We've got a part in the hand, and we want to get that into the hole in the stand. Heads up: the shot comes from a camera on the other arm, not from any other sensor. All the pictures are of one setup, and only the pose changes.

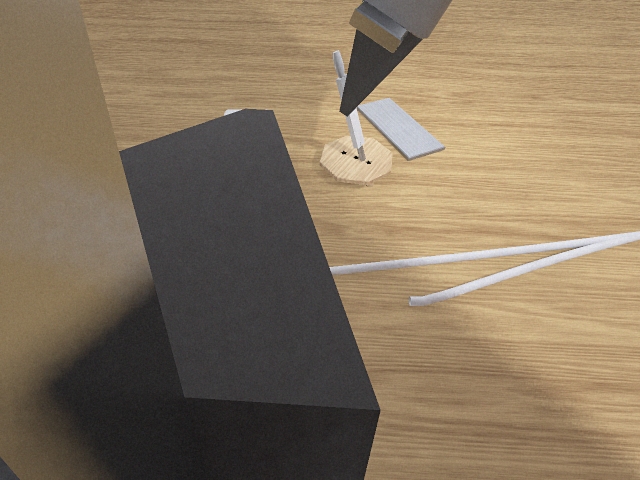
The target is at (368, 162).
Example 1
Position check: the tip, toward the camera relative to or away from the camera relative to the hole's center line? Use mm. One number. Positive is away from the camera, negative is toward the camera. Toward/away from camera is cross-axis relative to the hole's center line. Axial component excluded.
0.5
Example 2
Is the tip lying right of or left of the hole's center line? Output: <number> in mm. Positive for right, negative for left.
-3.8
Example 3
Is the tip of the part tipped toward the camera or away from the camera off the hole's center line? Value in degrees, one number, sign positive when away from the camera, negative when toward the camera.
-8.3
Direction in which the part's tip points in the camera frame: [0.29, 0.75, 0.59]
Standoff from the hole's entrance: 0.9 mm

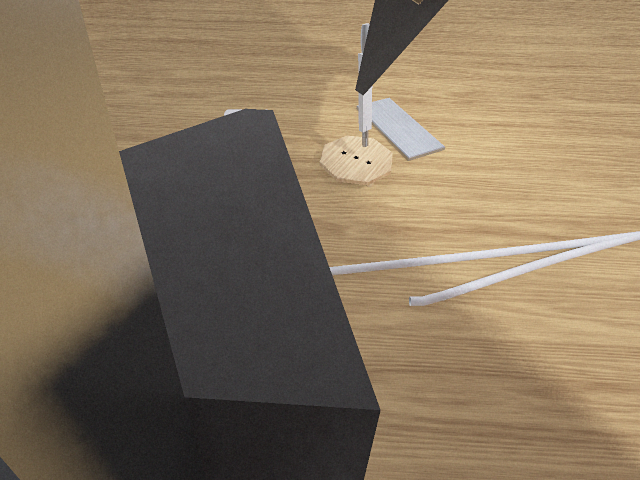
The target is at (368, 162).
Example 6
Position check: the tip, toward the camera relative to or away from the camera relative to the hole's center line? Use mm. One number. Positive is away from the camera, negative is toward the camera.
1.2
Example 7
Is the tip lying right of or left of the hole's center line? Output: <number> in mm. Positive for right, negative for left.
-3.5
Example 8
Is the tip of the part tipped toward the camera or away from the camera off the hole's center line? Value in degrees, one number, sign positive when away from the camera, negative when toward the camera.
-10.2
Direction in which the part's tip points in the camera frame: [0.08, 0.78, 0.62]
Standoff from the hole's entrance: 11.4 mm

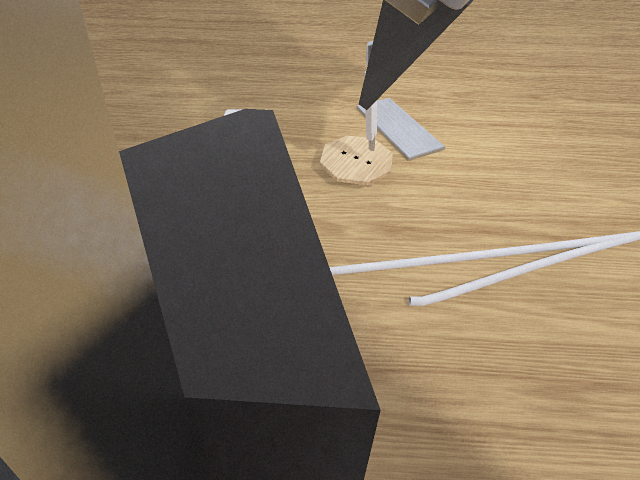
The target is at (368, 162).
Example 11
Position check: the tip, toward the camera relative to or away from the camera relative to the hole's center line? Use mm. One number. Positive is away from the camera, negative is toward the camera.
-0.4
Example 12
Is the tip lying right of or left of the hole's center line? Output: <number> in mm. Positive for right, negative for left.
1.0
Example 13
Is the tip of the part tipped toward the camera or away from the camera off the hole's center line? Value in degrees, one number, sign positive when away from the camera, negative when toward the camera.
7.2
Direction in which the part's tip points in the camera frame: [0.13, 0.56, 0.82]
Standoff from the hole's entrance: 10.4 mm

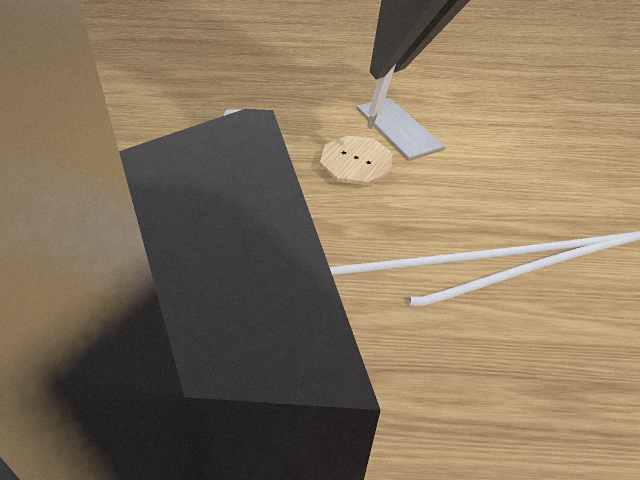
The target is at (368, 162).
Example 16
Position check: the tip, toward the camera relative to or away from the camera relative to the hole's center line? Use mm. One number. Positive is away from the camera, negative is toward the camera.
1.0
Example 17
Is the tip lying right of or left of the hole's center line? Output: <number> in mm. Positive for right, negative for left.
-2.1
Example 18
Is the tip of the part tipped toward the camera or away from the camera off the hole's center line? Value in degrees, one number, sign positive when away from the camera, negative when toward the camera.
6.5
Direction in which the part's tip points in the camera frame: [-0.12, 0.54, 0.83]
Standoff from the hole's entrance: 25.0 mm

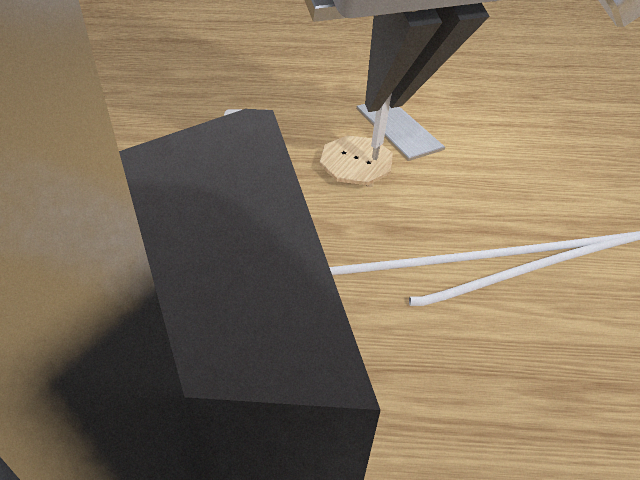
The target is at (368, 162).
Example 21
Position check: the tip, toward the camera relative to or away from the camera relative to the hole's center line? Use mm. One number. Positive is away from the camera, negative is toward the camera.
-1.5
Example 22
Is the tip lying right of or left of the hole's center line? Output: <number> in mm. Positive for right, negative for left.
3.6
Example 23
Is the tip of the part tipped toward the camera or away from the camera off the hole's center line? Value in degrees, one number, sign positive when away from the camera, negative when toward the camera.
0.0
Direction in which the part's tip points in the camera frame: [-0.01, 0.65, 0.76]
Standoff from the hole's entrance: 4.6 mm

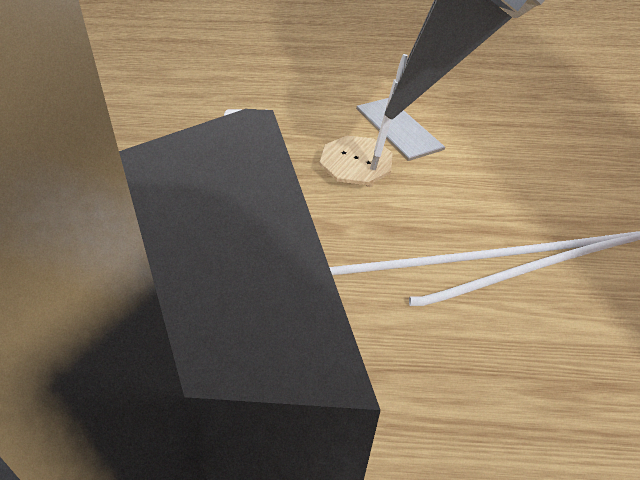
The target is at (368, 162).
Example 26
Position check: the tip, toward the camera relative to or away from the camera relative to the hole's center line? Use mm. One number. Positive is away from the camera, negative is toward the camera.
-7.2
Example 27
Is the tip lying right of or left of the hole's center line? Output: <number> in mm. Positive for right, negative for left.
3.3
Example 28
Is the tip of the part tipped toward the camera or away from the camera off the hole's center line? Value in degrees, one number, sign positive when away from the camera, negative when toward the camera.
-13.9
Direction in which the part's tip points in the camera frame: [-0.17, 0.79, 0.59]
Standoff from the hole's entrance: 0.7 mm

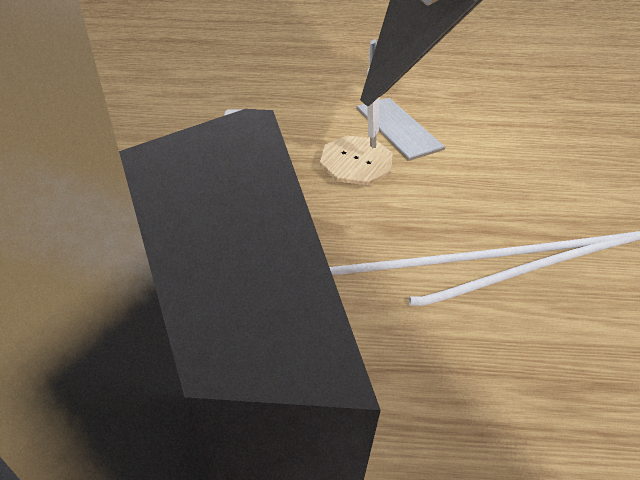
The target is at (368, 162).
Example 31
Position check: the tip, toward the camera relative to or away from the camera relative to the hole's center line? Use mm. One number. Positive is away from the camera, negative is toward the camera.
3.1
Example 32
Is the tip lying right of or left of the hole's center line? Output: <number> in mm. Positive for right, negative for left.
1.6
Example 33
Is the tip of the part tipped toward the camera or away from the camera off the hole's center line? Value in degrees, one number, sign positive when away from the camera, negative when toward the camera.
7.8
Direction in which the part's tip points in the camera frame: [0.12, 0.55, 0.82]
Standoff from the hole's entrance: 10.2 mm
